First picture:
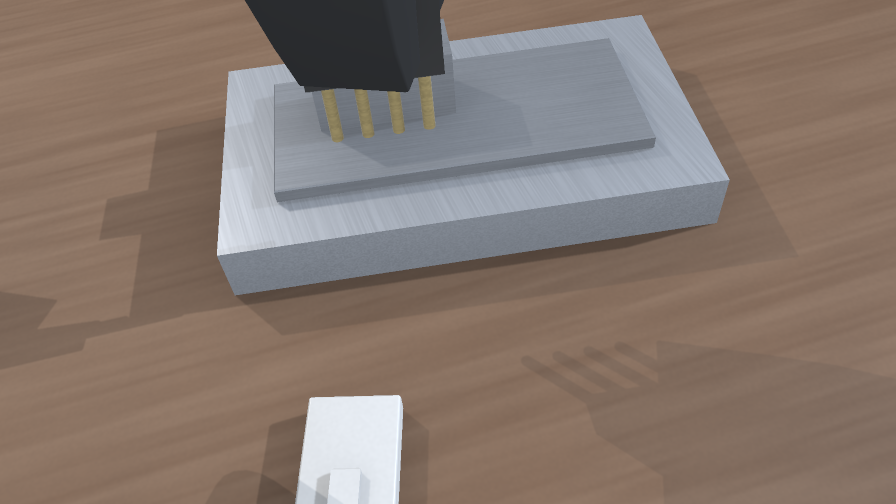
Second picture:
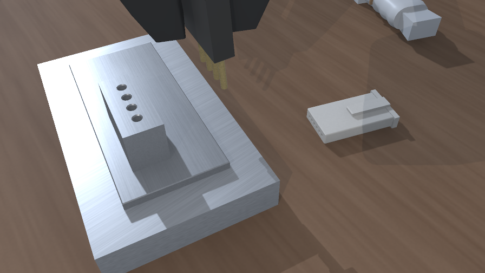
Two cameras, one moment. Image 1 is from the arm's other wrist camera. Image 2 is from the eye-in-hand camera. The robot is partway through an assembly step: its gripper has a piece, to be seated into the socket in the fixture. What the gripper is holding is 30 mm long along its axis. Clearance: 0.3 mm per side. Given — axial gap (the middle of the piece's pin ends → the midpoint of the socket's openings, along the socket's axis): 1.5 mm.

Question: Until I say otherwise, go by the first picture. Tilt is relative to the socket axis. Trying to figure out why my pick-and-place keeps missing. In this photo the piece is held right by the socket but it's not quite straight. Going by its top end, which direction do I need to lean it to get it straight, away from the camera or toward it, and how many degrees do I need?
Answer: Toward the camera, 3°
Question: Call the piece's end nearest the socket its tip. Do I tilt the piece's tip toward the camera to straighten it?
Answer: No.
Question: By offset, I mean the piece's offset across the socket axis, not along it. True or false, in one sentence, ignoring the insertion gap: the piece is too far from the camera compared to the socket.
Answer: False, it is not too far from the camera.
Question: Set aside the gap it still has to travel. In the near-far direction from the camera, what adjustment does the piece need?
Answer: Move it farther from the camera.
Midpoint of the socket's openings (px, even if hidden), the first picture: [377, 45]
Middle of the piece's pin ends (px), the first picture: [383, 132]
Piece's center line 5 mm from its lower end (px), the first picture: [379, 107]
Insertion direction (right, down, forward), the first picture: [0.06, 0.64, 0.76]
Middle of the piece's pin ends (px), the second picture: [213, 73]
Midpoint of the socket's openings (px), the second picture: [129, 102]
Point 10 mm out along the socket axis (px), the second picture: [121, 74]
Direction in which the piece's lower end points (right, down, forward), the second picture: [0.07, 0.69, 0.72]
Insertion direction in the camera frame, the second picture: [0.01, 0.71, 0.71]
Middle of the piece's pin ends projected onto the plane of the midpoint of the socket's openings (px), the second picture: [213, 77]
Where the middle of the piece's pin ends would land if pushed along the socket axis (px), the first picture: [384, 138]
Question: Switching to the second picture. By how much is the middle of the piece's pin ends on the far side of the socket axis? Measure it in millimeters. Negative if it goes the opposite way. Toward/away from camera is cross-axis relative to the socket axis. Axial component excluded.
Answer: 5.8
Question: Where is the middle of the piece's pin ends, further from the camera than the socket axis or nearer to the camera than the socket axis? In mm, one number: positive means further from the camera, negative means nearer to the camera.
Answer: 5.8
